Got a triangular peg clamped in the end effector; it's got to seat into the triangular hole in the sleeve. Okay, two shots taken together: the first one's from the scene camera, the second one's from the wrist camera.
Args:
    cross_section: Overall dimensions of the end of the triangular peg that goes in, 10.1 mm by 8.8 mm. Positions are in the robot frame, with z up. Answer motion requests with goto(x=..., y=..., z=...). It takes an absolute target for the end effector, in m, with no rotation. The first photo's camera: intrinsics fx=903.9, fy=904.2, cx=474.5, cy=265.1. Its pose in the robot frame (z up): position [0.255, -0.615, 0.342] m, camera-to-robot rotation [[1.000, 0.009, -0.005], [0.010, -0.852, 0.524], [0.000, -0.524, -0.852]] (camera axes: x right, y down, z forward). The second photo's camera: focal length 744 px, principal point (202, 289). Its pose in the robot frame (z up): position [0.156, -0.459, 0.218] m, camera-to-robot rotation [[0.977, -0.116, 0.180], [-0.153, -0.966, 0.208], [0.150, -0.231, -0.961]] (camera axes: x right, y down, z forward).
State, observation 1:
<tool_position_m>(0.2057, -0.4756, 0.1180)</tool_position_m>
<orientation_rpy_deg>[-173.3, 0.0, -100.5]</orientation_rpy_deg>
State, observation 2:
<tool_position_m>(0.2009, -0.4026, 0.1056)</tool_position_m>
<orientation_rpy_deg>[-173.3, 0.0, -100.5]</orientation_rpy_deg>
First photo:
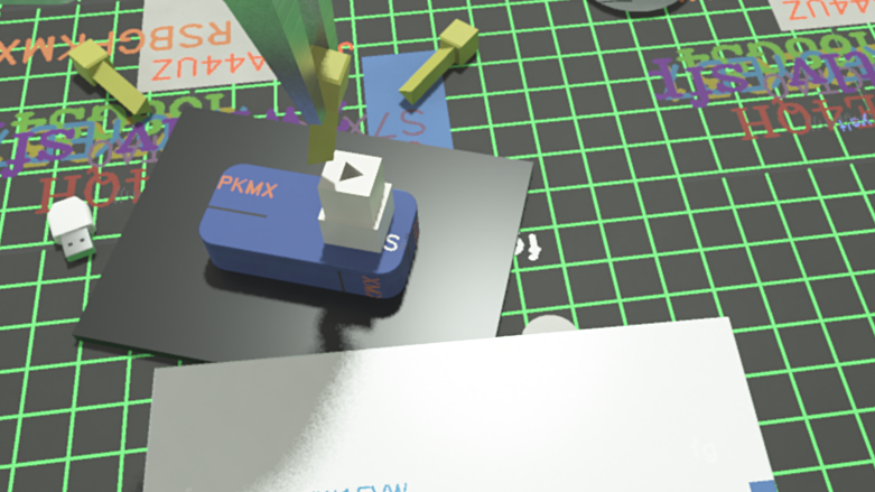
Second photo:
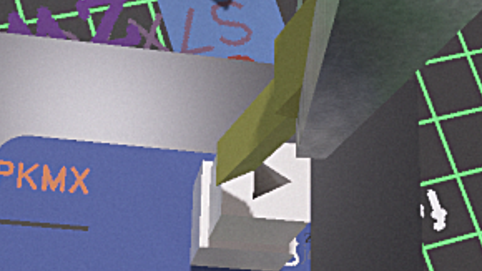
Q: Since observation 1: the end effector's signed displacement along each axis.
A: (-0.0048, 0.0730, -0.0124)

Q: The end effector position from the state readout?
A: (0.2009, -0.4026, 0.1056)

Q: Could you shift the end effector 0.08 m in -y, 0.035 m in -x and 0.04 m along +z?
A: goto(x=0.1659, y=-0.4826, z=0.1456)

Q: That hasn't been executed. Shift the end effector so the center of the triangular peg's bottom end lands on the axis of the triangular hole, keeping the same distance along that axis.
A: goto(x=0.2115, y=-0.4027, z=0.1056)
